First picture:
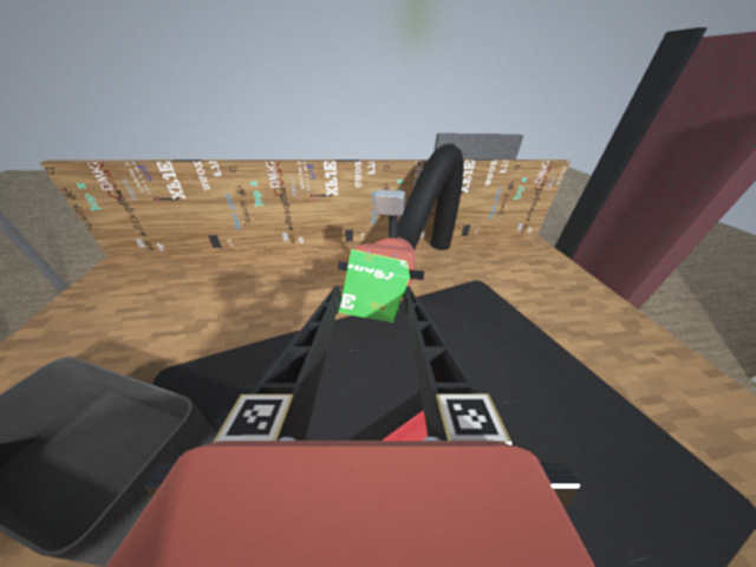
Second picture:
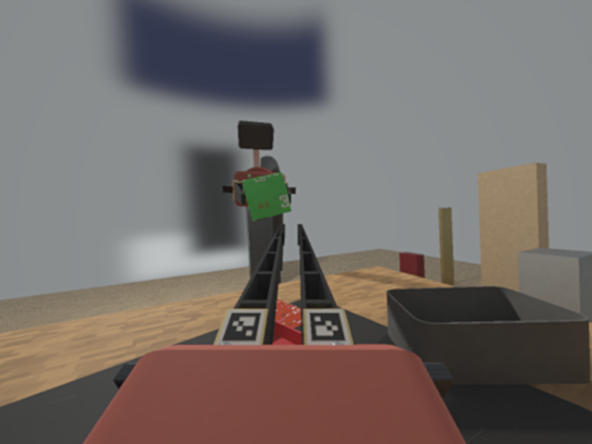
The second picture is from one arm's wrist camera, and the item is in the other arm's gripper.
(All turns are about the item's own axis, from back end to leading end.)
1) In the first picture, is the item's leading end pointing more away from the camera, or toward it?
Away
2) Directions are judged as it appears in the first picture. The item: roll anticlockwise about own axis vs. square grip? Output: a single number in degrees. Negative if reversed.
-14.0
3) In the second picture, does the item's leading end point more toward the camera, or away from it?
Toward
